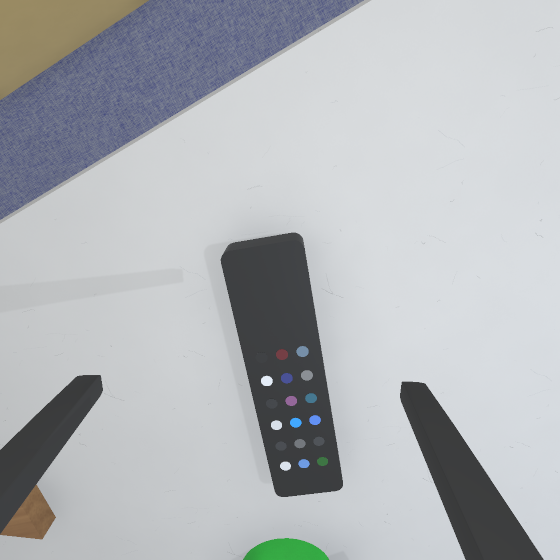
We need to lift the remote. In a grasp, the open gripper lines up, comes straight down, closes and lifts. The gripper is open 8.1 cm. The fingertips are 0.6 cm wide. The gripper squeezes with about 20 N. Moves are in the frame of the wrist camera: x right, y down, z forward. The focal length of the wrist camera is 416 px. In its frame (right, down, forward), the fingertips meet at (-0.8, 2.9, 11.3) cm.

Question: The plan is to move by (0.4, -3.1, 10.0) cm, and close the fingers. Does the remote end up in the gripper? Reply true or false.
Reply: false

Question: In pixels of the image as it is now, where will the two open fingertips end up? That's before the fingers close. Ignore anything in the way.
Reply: (194, 274) and (352, 276)

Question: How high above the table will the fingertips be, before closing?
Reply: 3.0 cm
